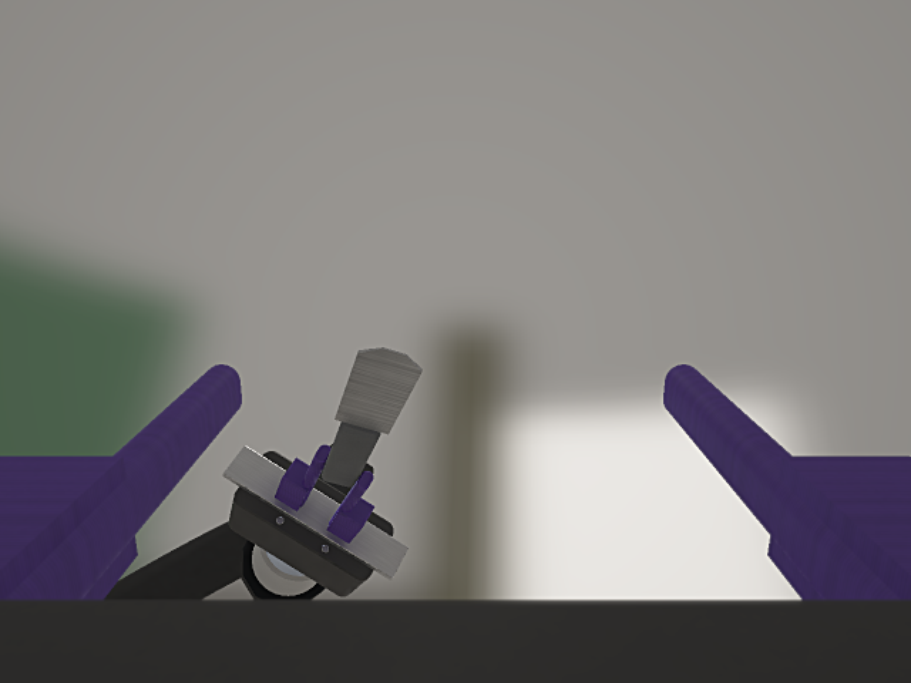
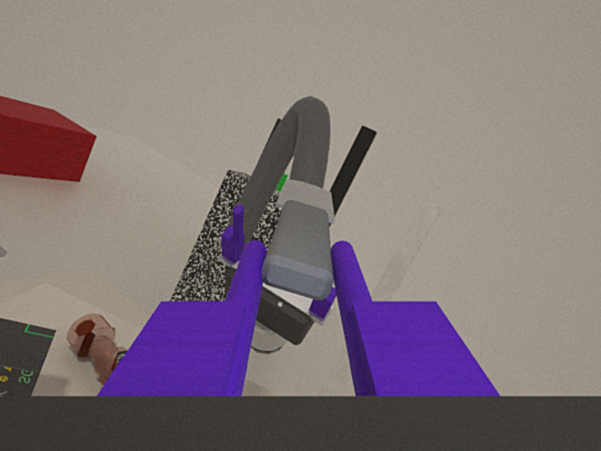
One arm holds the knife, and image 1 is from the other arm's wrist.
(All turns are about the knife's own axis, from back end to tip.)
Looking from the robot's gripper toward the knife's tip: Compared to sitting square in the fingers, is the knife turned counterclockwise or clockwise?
Clockwise
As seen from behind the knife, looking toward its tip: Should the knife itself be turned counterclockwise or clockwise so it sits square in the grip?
Counterclockwise
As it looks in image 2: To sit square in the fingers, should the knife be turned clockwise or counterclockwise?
Counterclockwise
